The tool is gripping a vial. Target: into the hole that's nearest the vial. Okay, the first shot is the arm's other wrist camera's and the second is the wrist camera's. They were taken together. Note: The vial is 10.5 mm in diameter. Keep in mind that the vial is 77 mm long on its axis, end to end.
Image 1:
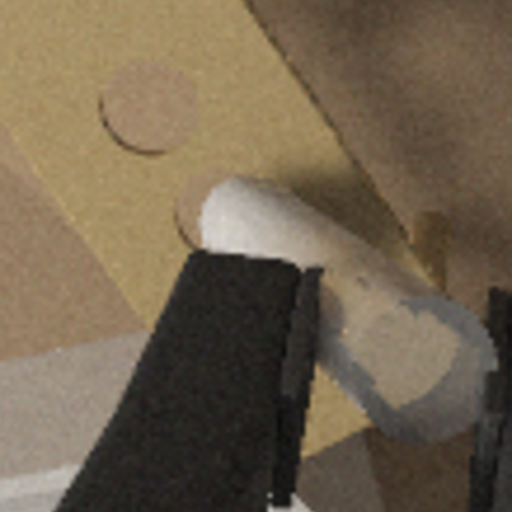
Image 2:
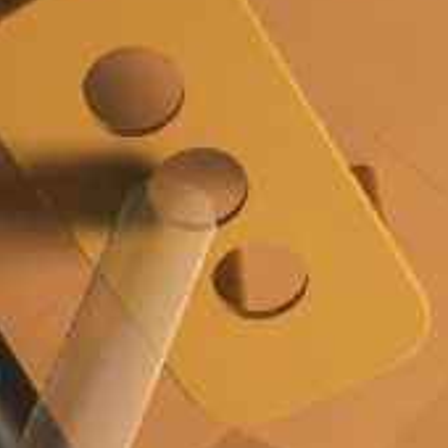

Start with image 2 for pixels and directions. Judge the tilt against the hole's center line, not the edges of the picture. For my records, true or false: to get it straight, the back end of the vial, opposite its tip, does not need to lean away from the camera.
True
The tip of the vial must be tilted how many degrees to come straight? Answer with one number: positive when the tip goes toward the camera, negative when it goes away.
-12.6°
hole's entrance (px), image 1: (223, 215)
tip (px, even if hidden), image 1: (246, 221)
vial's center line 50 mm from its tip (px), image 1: (343, 302)
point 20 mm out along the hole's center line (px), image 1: (197, 289)
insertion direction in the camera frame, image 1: [0.10, -0.28, 0.96]
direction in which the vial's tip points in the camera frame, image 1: [-0.18, -0.03, 0.98]
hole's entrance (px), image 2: (198, 190)
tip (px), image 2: (173, 207)
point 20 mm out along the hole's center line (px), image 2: (203, 290)
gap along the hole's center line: 2.9 mm
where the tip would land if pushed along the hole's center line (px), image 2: (172, 193)
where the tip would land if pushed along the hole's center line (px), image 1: (249, 211)
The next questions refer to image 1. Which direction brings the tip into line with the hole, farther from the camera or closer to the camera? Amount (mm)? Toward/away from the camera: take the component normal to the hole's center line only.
farther, 1.4 mm
